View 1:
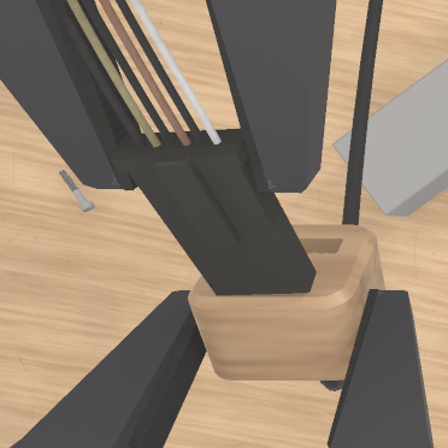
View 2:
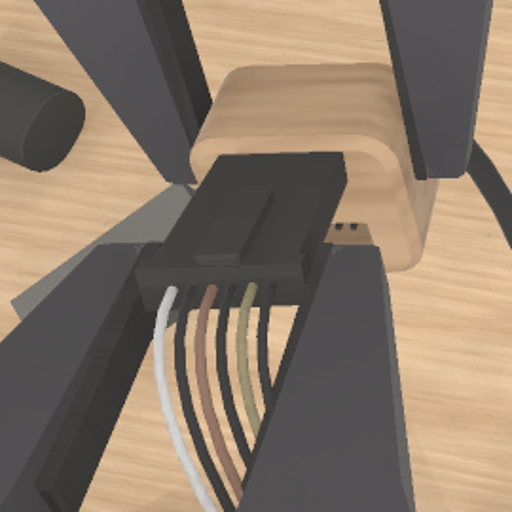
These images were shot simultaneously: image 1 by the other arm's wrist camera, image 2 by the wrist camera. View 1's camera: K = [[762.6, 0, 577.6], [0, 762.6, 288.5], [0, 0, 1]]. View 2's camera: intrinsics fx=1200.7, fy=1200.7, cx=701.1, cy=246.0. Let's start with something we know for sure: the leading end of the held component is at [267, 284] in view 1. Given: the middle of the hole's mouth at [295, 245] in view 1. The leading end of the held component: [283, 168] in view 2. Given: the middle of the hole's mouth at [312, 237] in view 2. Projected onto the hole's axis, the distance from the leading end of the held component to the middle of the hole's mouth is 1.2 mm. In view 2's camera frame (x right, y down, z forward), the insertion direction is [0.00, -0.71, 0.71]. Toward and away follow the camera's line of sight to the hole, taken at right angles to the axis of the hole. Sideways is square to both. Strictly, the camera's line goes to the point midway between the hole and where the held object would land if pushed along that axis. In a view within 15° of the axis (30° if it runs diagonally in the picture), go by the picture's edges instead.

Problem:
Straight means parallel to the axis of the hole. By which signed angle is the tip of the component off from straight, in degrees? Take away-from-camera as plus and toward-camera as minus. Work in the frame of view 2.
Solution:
+16°

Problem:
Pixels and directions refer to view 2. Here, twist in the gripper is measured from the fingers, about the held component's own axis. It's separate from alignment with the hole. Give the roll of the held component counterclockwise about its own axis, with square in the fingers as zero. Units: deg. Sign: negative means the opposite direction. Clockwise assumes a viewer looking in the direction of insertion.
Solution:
+1

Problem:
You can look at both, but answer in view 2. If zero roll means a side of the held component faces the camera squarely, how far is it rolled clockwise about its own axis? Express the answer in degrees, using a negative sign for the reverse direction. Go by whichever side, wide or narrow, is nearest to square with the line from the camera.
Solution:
-32

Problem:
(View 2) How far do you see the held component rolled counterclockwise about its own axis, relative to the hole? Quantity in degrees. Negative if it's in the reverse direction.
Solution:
-2

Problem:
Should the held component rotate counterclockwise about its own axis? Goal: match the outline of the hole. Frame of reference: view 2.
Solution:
yes

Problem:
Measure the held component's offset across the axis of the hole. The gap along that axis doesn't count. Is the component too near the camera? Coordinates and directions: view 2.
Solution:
Yes
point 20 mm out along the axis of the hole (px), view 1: [266, 135]
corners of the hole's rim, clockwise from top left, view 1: [254, 238], [344, 238], [336, 253], [244, 253]
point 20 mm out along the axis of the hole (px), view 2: [274, 355]
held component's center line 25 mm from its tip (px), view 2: [229, 273]
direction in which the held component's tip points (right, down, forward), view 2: [-0.08, -0.50, 0.87]
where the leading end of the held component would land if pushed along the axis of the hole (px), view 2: [286, 162]
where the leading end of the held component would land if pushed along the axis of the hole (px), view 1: [269, 290]

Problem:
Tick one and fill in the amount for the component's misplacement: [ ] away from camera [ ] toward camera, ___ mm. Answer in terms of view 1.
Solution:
Toward camera, 11.7 mm

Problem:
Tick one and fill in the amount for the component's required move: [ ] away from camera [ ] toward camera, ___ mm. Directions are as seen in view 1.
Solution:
Away from camera, 11.7 mm

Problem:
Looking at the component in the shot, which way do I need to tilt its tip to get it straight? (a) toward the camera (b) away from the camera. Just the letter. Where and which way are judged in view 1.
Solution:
a
